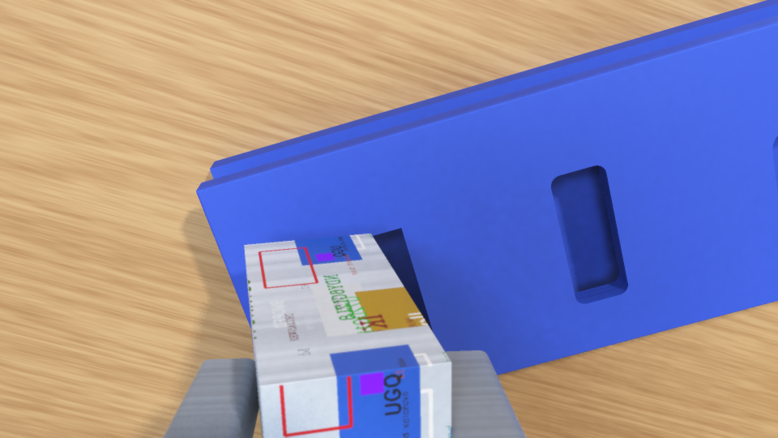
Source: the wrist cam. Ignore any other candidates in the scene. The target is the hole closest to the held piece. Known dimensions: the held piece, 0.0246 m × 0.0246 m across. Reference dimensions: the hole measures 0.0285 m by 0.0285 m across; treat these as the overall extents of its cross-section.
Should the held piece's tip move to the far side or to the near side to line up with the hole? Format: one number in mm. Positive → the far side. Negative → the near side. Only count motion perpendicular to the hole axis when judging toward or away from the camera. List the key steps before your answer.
Tip at [311, 297], hole at [357, 301]
Gap along the axis ≈ 18.1 mm
Pushed straight in, it lands at [316, 260]
Its miss has a component of 37.9 px to the near side
Scale that way ≈ 4.07 px/mm
Offset = 37.9 / 4.07 = 9.3 mm
Final answer: 9.3
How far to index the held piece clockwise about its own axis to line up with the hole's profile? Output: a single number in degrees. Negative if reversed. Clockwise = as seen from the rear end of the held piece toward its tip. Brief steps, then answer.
Across its tip, its midline runs from [249, 304] to [372, 291]
Matched to the hole, that would run from [252, 319] to [370, 276]
So it's rolled about 15° clockwise
Final answer: -15
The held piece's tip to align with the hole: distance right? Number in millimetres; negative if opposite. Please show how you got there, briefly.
Tip at [311, 297], hole at [357, 301]
Gap along the axis ≈ 18.1 mm
Pushed straight in, it lands at [316, 260]
Its miss has a component of 43.7 px left
Scale that way ≈ 4.49 px/mm
Offset = 43.7 / 4.49 = 9.7 mm
Final answer: 9.7
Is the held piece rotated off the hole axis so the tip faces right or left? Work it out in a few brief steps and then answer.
Tip at [311, 297]
30 mm back along its center line: [333, 367]
If it were straight, that would be at [300, 380]
The difference has a component of 31.6 px right
At about 6.19 px/mm, that's 31.6 / 6.19 = 5.1 mm
Its rear end leans asin(5.1 / 30) = 10° that way, so its tip points left
Final answer: left
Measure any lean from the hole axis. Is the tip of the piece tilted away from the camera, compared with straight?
Yes
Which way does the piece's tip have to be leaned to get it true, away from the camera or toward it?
Toward
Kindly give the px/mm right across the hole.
4.4
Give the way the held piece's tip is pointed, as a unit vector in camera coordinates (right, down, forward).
[-0.21, -0.28, 0.94]
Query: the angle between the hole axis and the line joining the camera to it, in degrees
27
